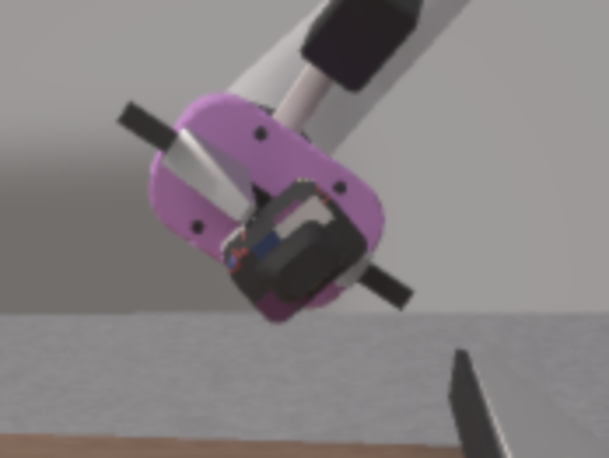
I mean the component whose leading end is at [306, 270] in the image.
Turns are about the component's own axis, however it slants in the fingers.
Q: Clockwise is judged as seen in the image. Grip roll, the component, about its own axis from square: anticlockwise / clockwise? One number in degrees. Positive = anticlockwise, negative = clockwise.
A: -15
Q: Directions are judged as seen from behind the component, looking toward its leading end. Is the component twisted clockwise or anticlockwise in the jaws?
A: Anticlockwise
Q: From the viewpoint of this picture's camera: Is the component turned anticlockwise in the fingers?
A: No
